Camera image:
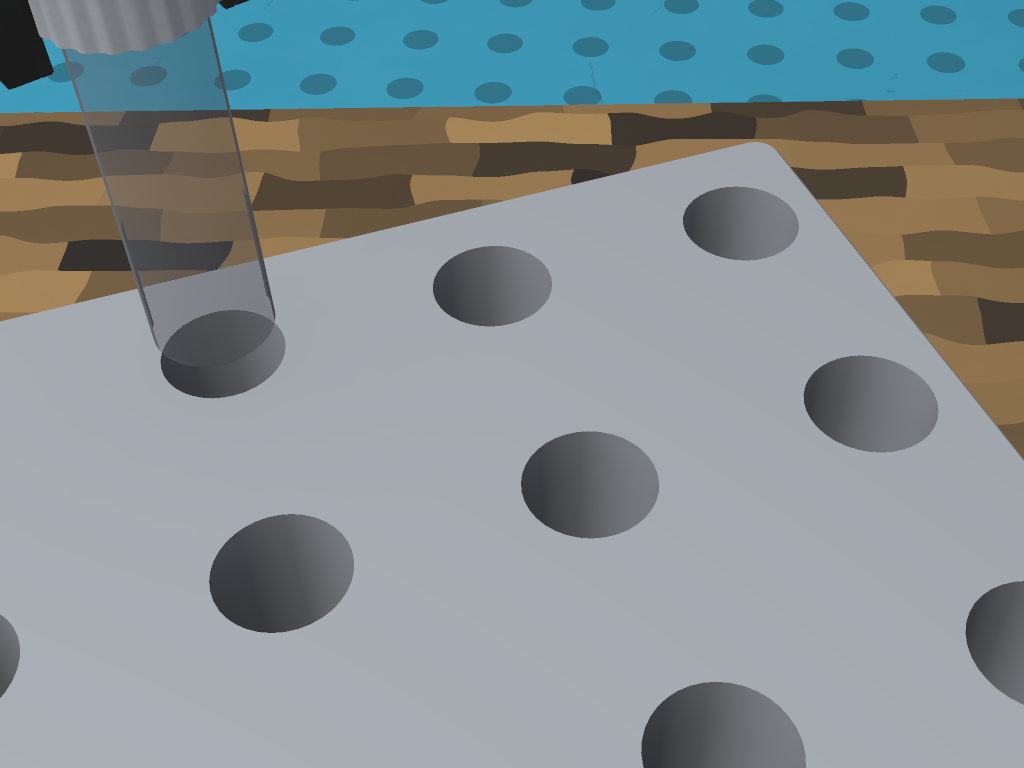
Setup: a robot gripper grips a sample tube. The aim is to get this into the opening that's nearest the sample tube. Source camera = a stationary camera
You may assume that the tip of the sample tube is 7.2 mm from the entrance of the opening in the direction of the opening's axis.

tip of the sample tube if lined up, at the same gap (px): (214, 320)
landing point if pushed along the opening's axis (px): (224, 359)
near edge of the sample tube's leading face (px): (225, 363)
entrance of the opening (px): (223, 352)
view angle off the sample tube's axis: 48 deg
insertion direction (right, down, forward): [0.03, 0.69, 0.72]
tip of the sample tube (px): (215, 327)
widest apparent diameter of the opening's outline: 126 px
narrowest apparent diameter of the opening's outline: 85 px
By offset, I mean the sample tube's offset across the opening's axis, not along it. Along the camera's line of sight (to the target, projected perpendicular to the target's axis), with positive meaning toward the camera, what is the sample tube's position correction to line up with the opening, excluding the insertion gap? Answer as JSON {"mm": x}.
{"mm": -1.6}
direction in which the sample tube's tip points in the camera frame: [0.03, 0.69, 0.72]
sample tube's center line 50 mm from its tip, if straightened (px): (141, 52)
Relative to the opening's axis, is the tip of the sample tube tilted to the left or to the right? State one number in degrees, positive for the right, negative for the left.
0
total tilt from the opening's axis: 0 deg
